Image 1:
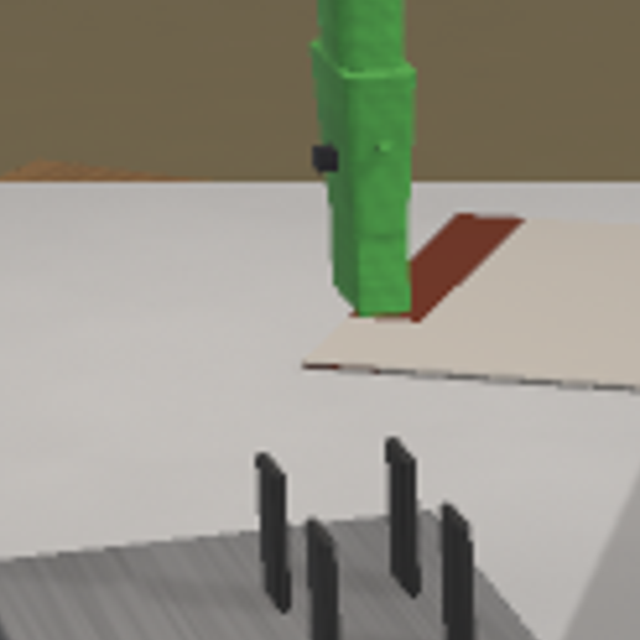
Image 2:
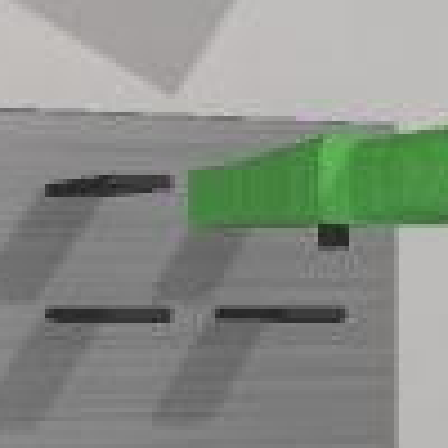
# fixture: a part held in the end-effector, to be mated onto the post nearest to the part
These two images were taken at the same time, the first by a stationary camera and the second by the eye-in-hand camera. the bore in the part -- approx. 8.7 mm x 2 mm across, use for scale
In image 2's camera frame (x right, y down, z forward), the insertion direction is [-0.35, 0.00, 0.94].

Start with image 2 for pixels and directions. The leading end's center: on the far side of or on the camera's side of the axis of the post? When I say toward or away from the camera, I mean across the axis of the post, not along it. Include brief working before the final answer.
Image 2: leading end at (240, 199), post at (141, 181)
Image 1: leading end at (371, 299), post at (400, 447)
Let g be the gap along the axis, d the offset away from image 2's camera, and s the offset downward in image 2
s ≈ 3.2 mm
In image 2 it looks 9.7 mm out along the axis: 0.49 g + 0.87 d - 0.01 s = 9.7
In image 1 it looks 16.4 mm out along the axis: 0.95 g - 0.3 d - 0.12 s = 16.4
Solving: g = 18.0 mm, d = 1.0 mm
Answer: Far side
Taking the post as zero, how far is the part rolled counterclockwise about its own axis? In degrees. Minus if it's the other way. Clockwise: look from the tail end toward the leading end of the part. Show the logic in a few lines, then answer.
Across its leading end, its midline runs from (240, 228) to (240, 170)
Matched to the post, that would run from (240, 228) to (240, 170)
So it's rolled about 0°
Answer: 0
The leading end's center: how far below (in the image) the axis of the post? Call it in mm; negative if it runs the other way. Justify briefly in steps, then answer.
Leading end at (240, 199), post at (141, 181)
Gap along the axis ≈ 18.1 mm
Pushed straight on, it lands at (154, 208)
Its miss has a component of 28.1 px down in the image
Scale that way ≈ 8.87 px/mm
Offset = 28.1 / 8.87 = 3.2 mm
Answer: 3.2
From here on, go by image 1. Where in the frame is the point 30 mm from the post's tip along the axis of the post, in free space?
(389, 188)
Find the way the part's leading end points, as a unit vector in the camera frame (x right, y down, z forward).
[-0.01, 0.90, 0.43]
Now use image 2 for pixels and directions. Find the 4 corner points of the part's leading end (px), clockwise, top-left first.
(187, 169), (292, 172), (292, 229), (187, 227)
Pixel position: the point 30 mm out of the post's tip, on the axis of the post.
(293, 161)
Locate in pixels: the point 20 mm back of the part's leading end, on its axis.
(357, 186)
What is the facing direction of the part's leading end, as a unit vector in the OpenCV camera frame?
[-0.35, 0.00, 0.94]
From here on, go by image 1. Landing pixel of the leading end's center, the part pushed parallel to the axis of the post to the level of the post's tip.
(378, 454)
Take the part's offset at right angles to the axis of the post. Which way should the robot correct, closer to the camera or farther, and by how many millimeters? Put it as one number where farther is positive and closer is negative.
+2.2 mm
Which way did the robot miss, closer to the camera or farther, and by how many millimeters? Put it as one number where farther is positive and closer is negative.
-2.2 mm
